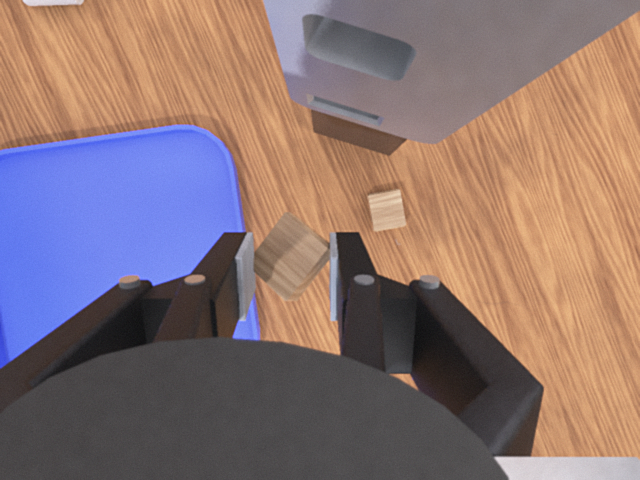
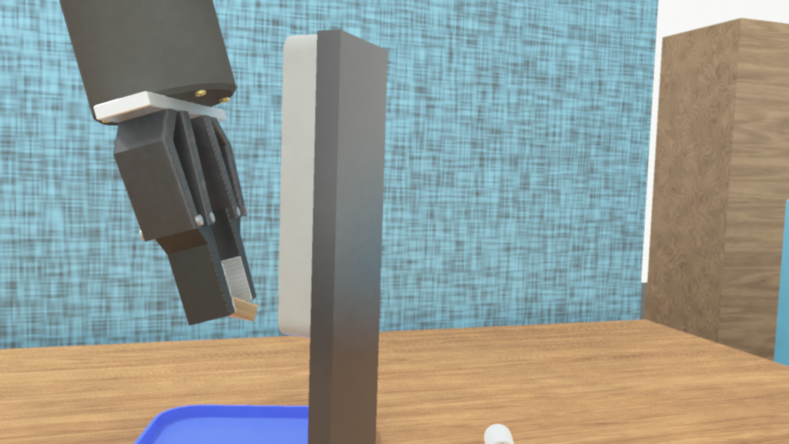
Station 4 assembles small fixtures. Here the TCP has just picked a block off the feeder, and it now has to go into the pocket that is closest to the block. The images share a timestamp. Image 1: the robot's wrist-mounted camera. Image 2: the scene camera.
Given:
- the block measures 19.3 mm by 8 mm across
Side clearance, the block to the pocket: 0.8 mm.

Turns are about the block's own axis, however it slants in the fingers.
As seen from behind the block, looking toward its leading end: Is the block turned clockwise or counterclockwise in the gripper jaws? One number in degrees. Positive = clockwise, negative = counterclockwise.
-25.8
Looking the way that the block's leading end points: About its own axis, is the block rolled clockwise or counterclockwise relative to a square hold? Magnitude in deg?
Counterclockwise, 25.8°
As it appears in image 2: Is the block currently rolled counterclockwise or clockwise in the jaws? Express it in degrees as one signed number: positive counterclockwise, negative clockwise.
-25.8
